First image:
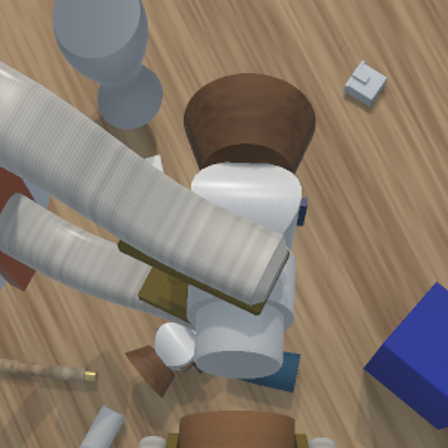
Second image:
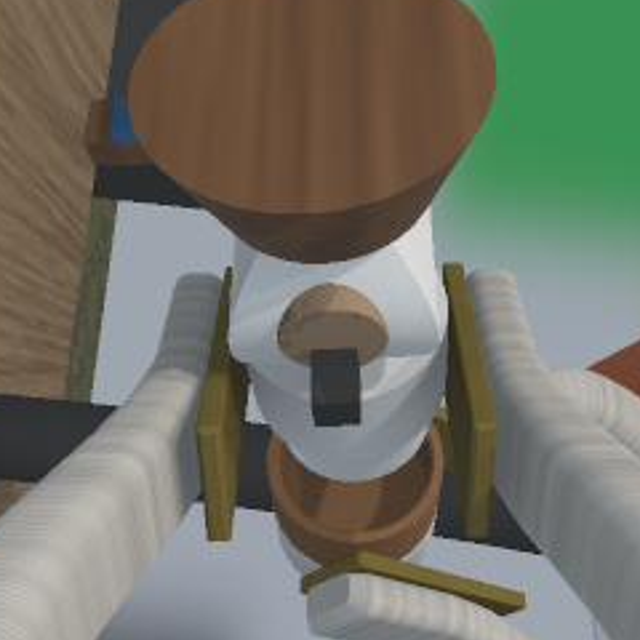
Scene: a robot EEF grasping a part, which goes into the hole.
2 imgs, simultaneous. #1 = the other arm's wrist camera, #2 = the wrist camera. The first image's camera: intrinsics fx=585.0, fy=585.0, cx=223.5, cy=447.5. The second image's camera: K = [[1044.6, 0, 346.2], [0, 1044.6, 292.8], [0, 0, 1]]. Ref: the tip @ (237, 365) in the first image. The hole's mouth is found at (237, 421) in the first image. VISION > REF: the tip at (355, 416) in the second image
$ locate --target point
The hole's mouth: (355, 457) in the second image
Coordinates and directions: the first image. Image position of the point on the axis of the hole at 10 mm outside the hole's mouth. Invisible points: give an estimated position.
(237, 376)
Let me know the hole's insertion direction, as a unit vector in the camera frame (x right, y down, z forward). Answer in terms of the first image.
[-0.01, 0.99, -0.13]
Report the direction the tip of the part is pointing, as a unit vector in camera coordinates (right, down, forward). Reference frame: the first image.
[-0.05, 0.98, -0.19]
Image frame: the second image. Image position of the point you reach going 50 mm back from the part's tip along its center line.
(320, 148)
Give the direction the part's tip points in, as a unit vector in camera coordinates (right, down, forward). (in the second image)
[0.07, 0.59, 0.81]
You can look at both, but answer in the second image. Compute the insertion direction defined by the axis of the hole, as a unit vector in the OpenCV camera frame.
[0.01, 0.56, 0.83]
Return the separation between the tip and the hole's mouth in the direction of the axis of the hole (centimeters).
1.23 cm
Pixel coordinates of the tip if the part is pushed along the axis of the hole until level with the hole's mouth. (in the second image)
(355, 457)
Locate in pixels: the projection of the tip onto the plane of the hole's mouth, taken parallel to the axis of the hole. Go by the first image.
(237, 421)
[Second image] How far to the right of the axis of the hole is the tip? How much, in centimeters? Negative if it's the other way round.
0.00
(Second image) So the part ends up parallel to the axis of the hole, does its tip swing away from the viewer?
yes
